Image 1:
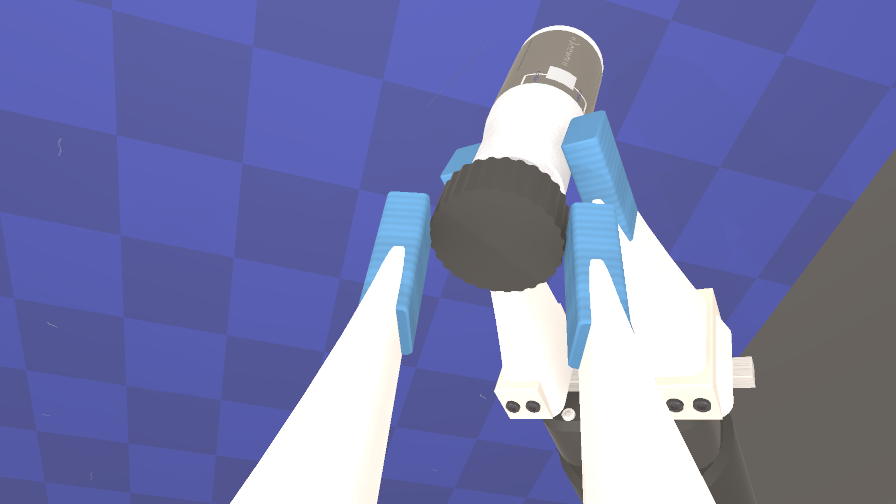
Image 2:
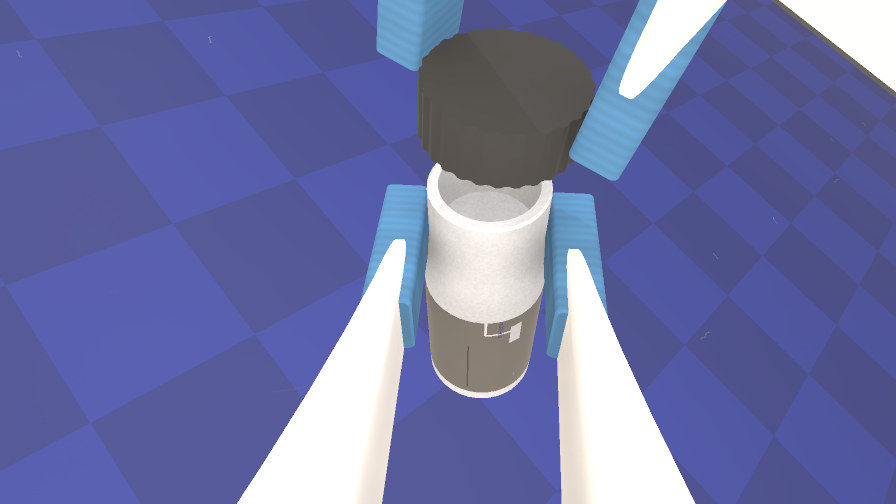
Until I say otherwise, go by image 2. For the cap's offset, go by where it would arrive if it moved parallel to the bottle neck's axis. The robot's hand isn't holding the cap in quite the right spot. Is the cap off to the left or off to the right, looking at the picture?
It's off to the right.

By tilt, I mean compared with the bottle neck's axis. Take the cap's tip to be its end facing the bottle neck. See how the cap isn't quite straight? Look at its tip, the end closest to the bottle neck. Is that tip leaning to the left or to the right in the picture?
Left

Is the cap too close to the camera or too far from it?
Too far
